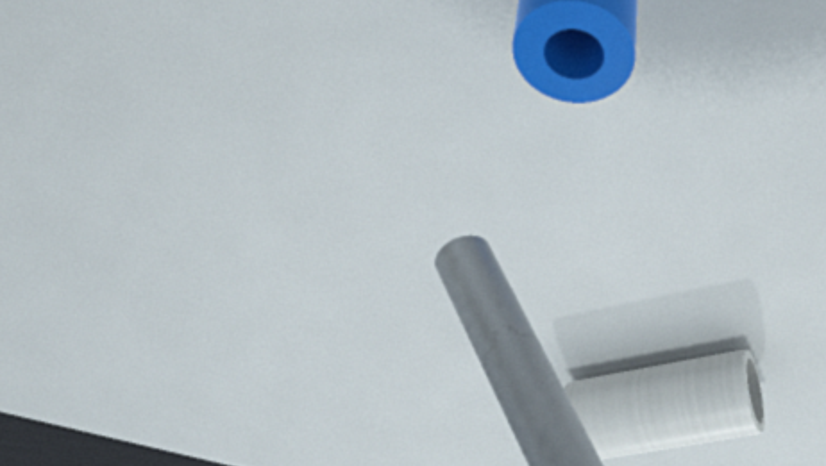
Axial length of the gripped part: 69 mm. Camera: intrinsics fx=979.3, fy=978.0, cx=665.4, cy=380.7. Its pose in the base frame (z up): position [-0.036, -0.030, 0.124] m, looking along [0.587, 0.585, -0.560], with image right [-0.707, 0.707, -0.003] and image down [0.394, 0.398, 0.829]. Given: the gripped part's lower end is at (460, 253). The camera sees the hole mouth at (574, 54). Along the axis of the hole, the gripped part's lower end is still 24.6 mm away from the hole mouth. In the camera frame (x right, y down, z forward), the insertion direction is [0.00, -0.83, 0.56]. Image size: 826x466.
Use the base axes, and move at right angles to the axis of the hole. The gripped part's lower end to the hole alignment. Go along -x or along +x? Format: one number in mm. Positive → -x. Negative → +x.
9.2
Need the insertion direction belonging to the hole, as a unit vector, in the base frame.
[0.00, 0.00, -1.00]
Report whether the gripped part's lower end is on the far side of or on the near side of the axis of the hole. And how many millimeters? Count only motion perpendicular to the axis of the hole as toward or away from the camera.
far side, 5.4 mm
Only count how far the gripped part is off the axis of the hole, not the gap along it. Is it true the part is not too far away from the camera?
No
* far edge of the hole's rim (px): (570, 78)
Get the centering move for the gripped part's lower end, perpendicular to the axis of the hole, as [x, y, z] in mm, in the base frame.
[-9.2, 4.3, 0.0]
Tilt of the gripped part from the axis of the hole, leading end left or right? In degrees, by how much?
left, 25.8°
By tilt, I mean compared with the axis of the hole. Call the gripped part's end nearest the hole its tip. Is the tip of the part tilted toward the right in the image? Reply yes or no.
no
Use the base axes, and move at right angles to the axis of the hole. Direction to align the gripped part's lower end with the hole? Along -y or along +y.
+y
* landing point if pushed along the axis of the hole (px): (488, 81)
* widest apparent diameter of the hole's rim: 61 px
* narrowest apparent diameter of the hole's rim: 50 px
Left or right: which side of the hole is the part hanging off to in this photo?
left
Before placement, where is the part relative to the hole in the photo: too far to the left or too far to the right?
It's too far to the left.
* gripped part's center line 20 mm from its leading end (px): (541, 415)
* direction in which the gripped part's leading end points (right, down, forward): [-0.44, -0.75, 0.50]
